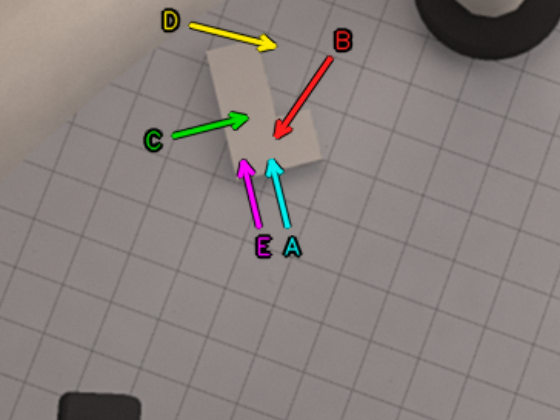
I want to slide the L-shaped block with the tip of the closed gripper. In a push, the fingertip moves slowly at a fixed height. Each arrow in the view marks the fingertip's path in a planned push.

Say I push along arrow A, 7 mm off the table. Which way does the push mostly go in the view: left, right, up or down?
up

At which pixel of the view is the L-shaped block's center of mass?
(258, 116)

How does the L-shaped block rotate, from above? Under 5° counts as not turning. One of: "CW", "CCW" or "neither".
neither
